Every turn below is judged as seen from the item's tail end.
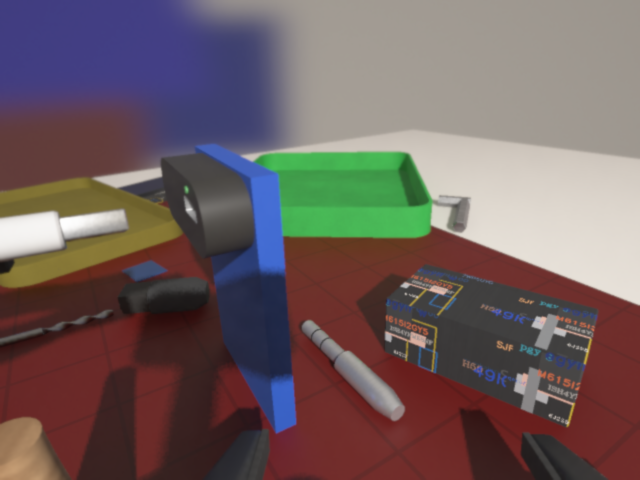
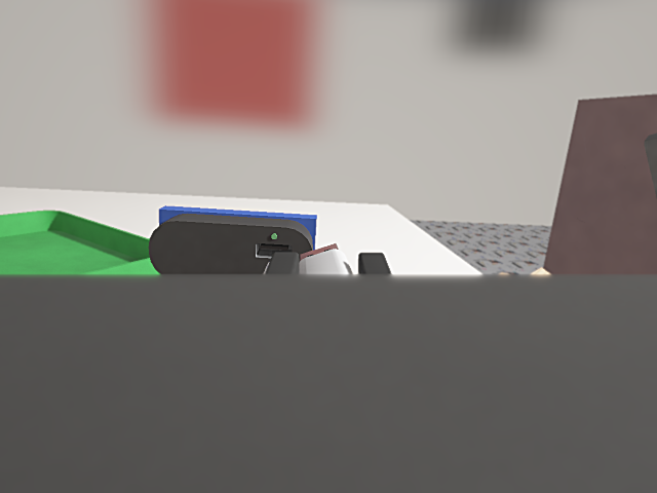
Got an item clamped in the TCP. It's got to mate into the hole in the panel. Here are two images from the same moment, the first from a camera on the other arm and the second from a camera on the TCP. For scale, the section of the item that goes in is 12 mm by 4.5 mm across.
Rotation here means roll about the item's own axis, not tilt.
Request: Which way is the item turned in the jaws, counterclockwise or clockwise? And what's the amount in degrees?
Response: counterclockwise, 17 deg
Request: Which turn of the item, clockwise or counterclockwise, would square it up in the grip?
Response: clockwise
